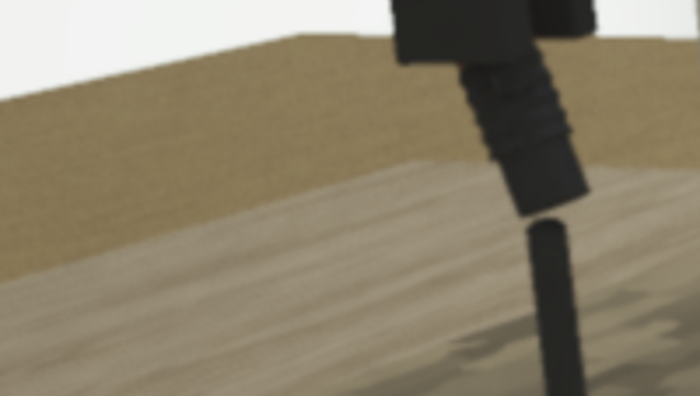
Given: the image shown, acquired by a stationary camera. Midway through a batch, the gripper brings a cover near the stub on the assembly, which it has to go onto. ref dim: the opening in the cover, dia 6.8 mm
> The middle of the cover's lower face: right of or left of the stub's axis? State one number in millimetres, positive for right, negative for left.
1.8
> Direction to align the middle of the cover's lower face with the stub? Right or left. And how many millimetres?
left, 1.8 mm
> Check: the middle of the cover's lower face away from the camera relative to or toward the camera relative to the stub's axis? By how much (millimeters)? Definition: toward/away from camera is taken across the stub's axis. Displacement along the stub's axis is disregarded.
Hard to tell from this view: probably between 5.0 mm toward and 7.0 mm away. A closer look or another angle would help.
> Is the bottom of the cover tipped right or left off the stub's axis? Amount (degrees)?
right, 14.1 degrees
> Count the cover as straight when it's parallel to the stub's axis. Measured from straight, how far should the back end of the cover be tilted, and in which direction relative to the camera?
15.1°, toward the camera
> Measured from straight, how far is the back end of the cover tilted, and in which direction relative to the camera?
15.1°, away from the camera
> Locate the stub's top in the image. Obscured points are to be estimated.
[545, 219]
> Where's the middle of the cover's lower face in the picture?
[555, 206]
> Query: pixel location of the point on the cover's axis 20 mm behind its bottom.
[508, 87]
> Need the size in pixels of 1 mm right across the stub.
6.6
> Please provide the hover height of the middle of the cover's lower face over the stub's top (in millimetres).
2.1 mm
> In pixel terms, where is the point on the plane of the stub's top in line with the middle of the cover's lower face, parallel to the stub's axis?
[557, 219]
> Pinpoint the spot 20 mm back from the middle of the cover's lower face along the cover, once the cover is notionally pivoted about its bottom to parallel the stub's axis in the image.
[540, 80]
